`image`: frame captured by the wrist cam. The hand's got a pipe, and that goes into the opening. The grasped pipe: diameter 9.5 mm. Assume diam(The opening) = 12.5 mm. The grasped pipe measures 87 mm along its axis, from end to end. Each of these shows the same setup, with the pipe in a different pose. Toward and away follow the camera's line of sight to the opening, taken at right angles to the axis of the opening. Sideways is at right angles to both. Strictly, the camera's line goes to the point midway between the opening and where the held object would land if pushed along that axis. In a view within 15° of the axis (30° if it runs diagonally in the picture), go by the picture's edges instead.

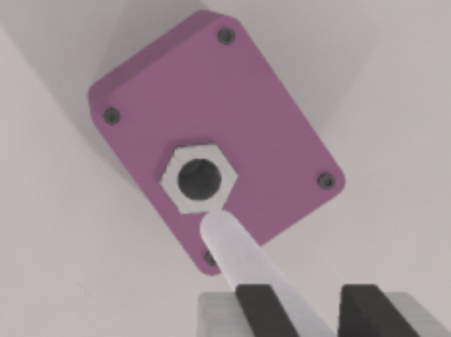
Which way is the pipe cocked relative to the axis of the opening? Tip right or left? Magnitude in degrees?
right, 3°
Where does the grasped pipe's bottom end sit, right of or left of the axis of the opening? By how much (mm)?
0 mm
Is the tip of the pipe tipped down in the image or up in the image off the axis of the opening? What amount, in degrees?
down, 7°
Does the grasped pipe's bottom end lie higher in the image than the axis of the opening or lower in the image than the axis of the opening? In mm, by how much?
lower, 4 mm
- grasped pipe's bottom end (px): (219, 229)
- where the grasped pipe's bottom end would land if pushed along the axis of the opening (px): (197, 193)

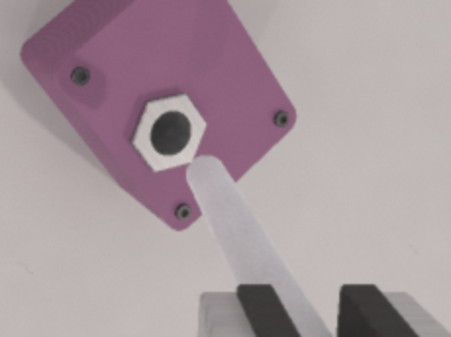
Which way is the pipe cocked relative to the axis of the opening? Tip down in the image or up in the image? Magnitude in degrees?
up, 11°
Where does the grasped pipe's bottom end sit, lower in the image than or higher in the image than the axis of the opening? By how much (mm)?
lower, 4 mm
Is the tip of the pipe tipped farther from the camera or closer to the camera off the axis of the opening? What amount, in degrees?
farther, 17°
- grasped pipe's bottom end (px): (205, 173)
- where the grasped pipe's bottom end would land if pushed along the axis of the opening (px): (169, 151)

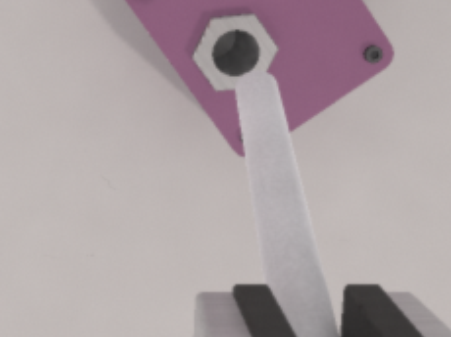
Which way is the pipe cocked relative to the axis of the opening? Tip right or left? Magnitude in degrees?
right, 7°
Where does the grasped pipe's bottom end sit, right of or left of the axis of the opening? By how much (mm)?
left, 1 mm
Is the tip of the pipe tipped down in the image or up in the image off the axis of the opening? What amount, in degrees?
up, 19°
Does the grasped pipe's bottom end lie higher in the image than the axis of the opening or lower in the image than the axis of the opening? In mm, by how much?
lower, 4 mm
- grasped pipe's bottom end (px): (256, 88)
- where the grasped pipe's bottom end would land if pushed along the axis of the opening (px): (232, 67)

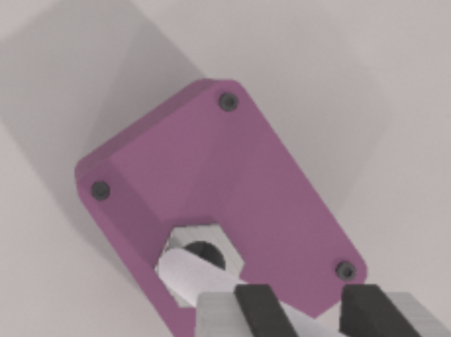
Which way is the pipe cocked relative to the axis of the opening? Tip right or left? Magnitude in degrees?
left, 5°
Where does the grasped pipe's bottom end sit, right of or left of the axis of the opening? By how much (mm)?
left, 6 mm
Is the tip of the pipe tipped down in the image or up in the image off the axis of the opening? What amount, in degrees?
down, 6°
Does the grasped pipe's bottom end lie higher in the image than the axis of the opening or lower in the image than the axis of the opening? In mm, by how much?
0 mm
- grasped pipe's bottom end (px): (177, 268)
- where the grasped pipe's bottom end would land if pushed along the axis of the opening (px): (176, 266)

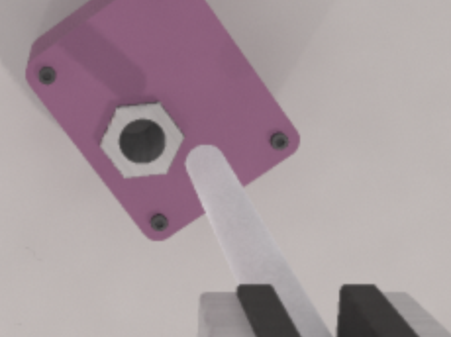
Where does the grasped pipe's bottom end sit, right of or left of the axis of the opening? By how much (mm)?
right, 12 mm
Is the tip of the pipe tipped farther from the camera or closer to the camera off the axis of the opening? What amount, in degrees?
closer, 2°
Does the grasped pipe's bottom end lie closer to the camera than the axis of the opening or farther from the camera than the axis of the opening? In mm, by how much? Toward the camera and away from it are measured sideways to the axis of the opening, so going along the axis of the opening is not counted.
farther, 6 mm
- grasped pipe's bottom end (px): (205, 163)
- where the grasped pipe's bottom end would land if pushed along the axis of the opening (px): (193, 142)

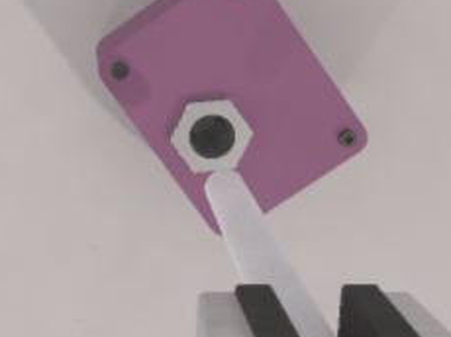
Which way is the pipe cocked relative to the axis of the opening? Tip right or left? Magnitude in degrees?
right, 1°
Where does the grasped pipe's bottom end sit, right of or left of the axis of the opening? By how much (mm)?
left, 4 mm
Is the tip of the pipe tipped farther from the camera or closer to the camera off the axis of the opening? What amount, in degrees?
farther, 2°
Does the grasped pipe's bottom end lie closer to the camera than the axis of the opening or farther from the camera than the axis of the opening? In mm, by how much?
farther, 6 mm
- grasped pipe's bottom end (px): (224, 187)
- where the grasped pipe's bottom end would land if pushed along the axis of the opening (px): (210, 162)

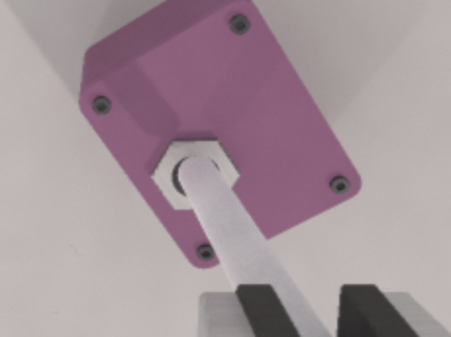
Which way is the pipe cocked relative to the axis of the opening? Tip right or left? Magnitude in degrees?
left, 7°
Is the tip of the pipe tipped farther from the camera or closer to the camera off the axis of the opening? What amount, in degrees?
farther, 7°
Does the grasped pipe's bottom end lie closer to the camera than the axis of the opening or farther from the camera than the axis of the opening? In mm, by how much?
closer, 5 mm
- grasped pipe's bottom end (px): (197, 173)
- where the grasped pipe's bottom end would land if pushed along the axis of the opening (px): (194, 159)

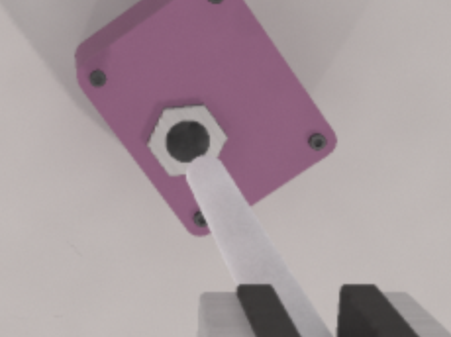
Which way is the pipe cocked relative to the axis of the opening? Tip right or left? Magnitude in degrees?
0°
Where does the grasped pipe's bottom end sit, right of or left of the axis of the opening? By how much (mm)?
0 mm
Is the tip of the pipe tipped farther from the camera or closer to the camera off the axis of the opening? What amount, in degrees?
0°
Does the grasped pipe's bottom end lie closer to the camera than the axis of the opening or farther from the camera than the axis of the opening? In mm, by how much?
0 mm
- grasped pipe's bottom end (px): (205, 173)
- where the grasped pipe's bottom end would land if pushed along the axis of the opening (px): (187, 141)
